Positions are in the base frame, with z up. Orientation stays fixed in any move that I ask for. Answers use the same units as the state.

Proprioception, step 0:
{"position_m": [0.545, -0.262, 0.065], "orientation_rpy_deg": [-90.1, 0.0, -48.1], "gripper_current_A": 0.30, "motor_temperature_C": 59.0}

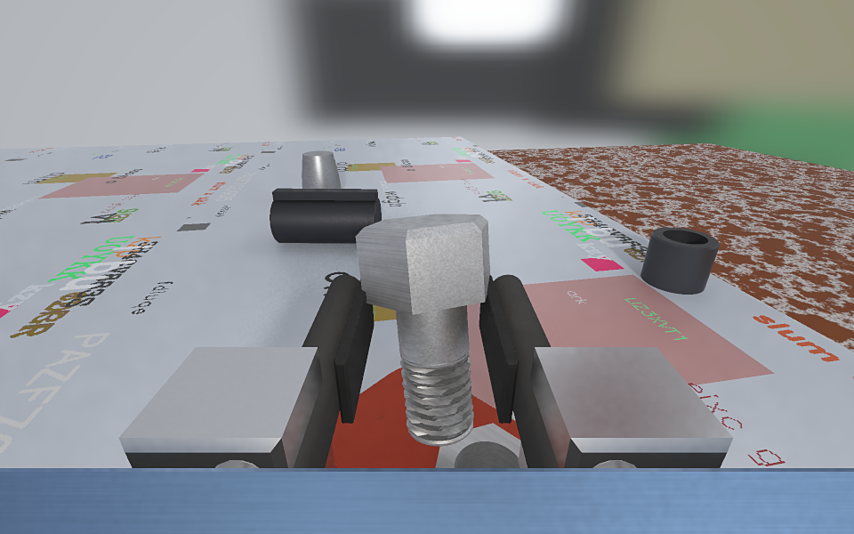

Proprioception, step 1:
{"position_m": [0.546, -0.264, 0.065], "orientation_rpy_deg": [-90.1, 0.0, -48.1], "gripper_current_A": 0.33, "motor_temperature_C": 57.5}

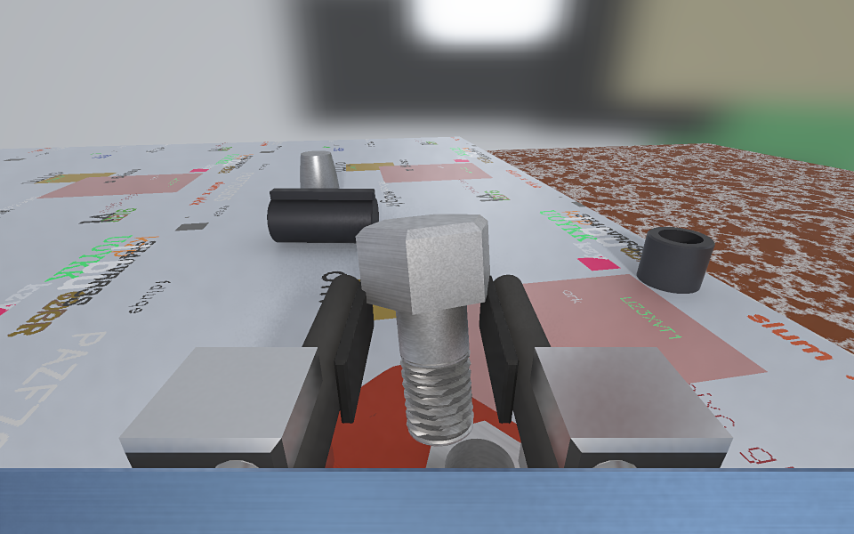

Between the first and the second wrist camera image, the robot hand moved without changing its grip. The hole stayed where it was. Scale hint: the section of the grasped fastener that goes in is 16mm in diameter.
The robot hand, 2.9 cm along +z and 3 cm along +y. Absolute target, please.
[0.546, -0.234, 0.094]
